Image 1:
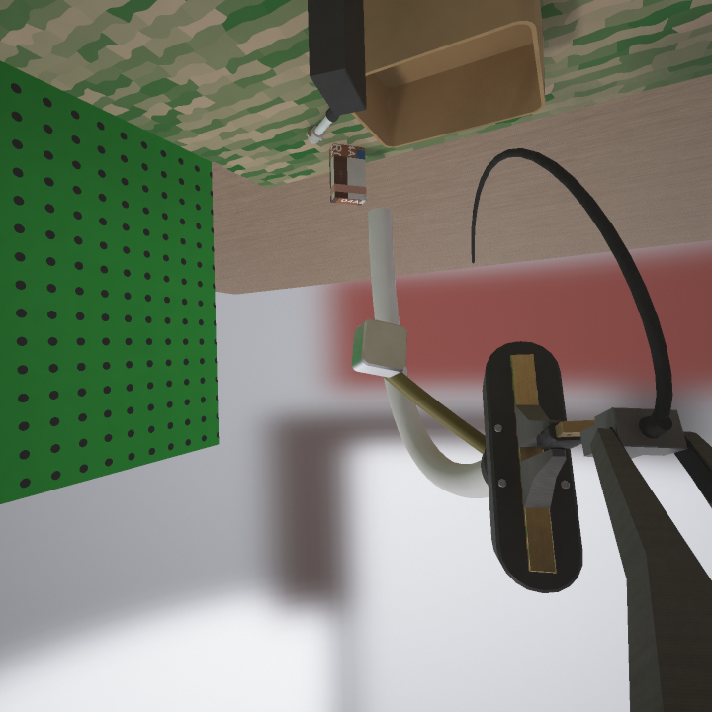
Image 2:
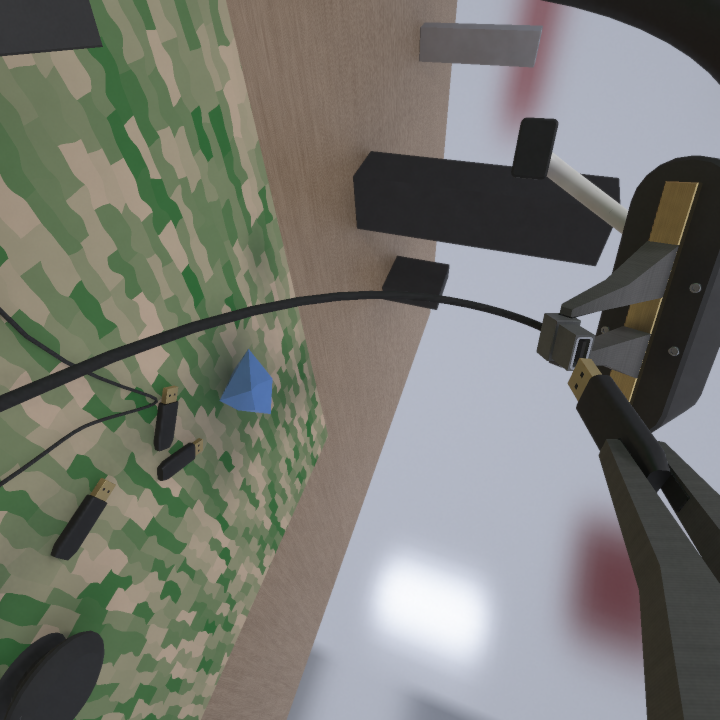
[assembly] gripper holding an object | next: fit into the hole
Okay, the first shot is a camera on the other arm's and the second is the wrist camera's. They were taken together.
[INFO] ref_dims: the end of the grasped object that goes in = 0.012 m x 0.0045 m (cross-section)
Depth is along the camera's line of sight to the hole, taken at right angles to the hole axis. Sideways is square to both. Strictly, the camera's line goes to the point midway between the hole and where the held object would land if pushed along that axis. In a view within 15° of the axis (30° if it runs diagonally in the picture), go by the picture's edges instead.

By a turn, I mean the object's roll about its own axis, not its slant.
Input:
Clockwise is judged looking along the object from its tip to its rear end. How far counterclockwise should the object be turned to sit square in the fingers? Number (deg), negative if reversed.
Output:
-3
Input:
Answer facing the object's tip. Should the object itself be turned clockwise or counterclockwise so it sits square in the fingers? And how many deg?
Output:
Clockwise, 3°
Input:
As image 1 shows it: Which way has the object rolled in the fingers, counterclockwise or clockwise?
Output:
Counterclockwise
